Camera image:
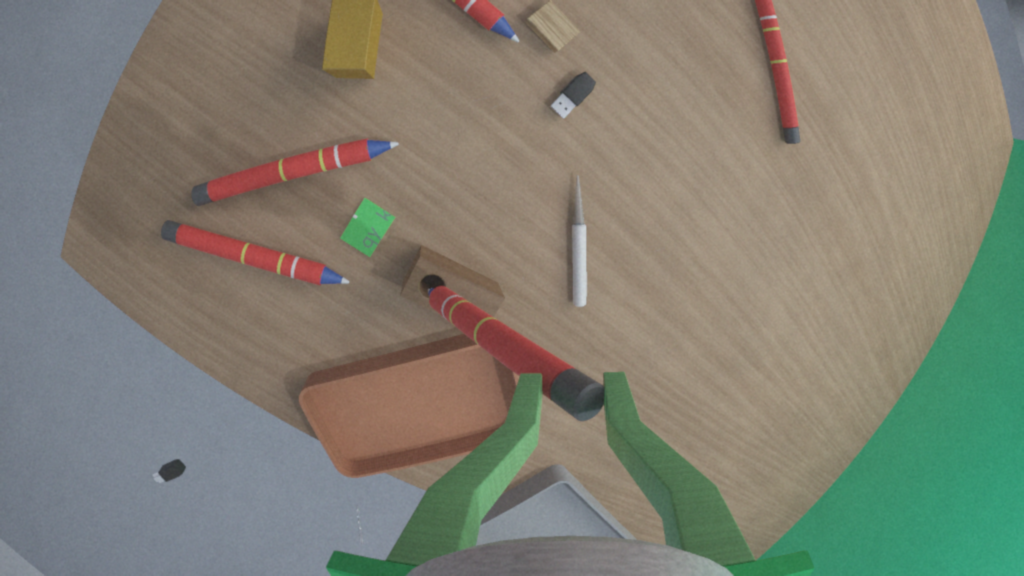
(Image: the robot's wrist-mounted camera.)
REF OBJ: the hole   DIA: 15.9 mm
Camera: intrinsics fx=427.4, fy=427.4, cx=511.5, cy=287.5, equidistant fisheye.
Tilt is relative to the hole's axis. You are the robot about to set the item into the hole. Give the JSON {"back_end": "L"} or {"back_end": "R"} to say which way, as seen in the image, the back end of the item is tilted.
{"back_end": "R"}
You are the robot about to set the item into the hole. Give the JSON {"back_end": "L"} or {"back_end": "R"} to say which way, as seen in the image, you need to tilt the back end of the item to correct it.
{"back_end": "L"}
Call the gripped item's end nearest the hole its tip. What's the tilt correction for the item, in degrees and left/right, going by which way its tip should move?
21.0° right
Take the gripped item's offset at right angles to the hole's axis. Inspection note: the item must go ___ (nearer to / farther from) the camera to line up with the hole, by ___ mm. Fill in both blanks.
Nearer to, 1 mm
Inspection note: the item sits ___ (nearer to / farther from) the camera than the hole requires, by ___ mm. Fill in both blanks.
Farther from, 1 mm
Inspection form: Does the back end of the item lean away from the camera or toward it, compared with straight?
The back end leans 3.7° toward the camera.
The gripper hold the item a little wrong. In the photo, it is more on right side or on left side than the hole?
Left side
